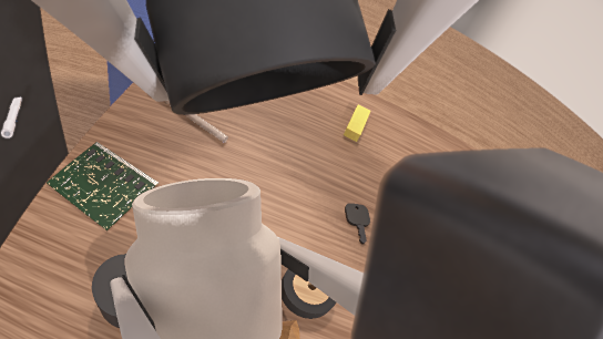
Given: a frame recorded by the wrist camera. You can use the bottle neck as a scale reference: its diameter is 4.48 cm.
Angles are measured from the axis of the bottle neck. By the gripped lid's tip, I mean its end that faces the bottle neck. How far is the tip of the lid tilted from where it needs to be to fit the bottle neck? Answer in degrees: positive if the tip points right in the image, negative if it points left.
+11°
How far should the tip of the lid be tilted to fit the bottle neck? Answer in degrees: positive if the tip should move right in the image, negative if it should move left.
-11°
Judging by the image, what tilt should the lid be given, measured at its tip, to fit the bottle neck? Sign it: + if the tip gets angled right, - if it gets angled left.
-11°
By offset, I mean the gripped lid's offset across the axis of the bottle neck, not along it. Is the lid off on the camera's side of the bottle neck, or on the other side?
the camera's side
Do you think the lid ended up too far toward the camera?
Yes
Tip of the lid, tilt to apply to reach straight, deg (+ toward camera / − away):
-9°
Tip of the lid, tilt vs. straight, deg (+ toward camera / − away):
9°
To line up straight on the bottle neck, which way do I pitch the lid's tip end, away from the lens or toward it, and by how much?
Away from the lens, 9°
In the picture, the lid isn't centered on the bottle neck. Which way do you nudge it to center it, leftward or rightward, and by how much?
Leftward, 24 mm
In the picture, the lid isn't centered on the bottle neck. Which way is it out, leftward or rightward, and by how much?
Rightward, 24 mm
